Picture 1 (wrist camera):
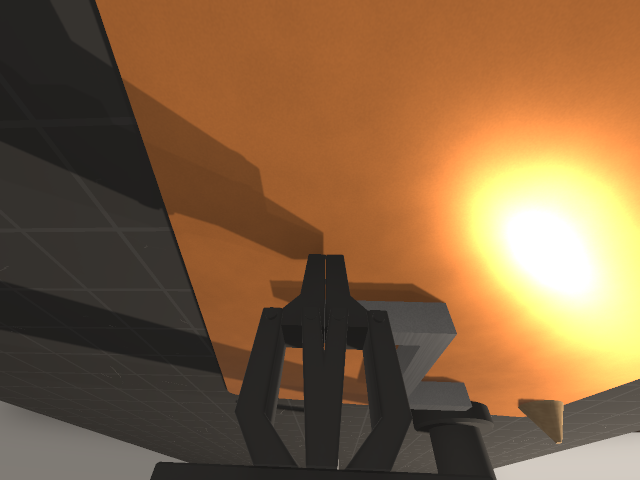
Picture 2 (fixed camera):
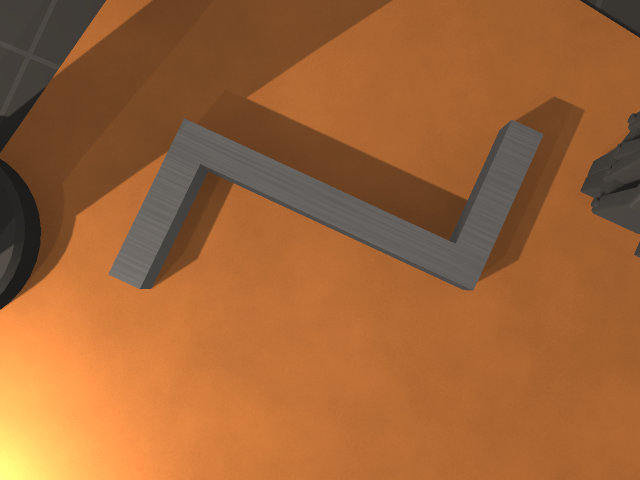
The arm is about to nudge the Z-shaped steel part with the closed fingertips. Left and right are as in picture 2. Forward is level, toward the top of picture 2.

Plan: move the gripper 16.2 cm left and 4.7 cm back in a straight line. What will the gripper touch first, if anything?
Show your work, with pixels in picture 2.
Path of the gripper's tip: (605, 184) to (268, 281)
Height above the table: 0.8 cm to 0.8 cm
After 4.0 cm, a finger hits the Z-shaped steel part at (508, 197).
Answer: The Z-shaped steel part
